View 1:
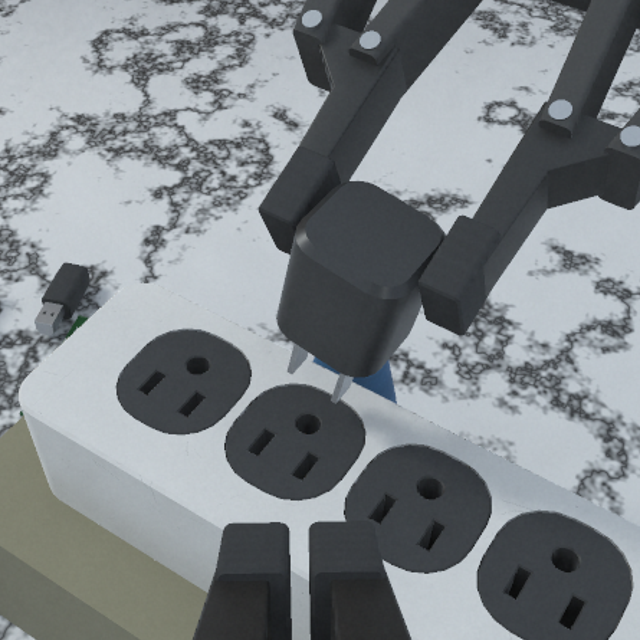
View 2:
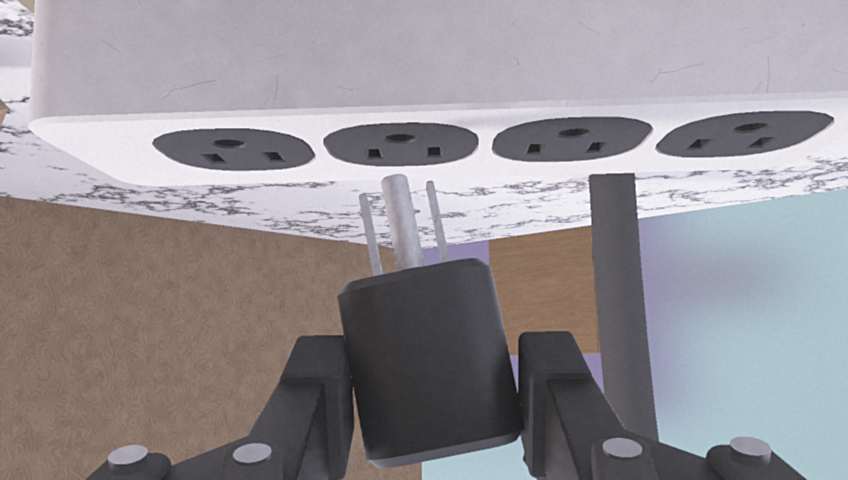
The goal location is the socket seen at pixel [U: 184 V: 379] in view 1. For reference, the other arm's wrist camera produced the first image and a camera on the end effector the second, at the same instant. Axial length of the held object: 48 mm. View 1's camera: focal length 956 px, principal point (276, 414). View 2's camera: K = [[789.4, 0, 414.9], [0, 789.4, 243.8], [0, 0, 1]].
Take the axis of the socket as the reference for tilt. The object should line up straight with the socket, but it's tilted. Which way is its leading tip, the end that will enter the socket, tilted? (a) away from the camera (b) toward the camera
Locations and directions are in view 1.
a

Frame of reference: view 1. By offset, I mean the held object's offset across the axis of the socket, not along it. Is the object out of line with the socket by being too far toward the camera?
Yes

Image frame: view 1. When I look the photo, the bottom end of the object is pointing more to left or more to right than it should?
left

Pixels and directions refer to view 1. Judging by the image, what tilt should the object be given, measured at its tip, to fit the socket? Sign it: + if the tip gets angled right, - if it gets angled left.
8°

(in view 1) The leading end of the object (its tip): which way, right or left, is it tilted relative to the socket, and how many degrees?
Left, 8°

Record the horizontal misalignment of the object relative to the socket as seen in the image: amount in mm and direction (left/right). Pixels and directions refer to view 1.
36.3 mm right

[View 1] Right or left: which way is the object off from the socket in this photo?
It's off to the right.
